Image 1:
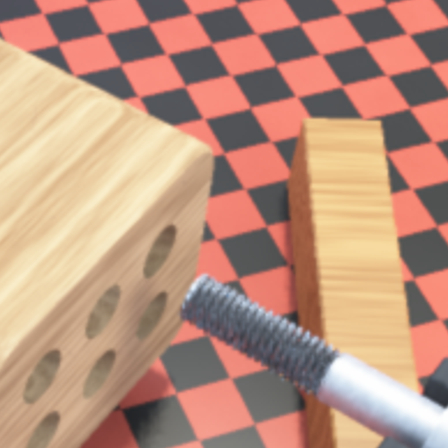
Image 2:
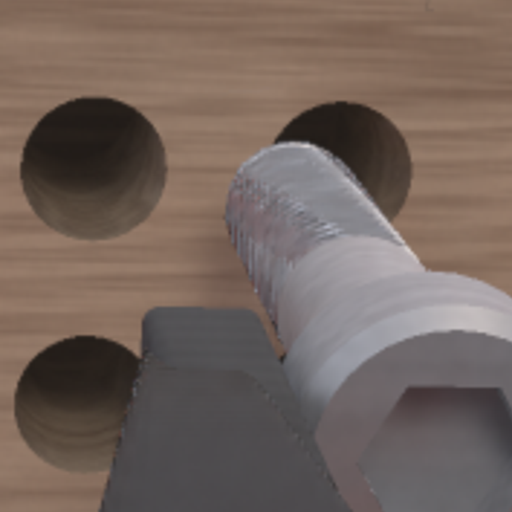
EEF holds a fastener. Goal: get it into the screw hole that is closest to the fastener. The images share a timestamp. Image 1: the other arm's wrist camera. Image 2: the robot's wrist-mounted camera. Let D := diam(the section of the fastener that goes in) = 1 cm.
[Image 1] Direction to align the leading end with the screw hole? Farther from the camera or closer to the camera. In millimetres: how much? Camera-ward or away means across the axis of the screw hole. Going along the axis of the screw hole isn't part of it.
farther, 2.9 mm

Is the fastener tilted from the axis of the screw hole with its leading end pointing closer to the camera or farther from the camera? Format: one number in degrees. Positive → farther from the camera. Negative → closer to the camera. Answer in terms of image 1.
-1

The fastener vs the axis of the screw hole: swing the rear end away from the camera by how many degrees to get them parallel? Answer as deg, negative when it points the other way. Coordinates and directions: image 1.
-1

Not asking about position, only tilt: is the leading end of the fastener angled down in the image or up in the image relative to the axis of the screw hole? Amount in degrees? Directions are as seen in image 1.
up, 1 degree
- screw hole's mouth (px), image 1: (160, 251)
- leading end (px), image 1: (193, 296)
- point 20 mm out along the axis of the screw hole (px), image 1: (247, 299)
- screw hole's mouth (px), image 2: (338, 174)
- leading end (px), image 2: (291, 206)
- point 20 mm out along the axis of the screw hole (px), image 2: (383, 227)
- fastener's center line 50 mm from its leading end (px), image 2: (414, 408)
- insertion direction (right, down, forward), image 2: [0.00, -0.23, 0.97]
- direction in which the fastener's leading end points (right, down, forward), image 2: [0.00, -0.25, 0.97]
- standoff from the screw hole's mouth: 11.1 mm
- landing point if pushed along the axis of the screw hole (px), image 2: (272, 178)
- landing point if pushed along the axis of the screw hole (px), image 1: (144, 269)
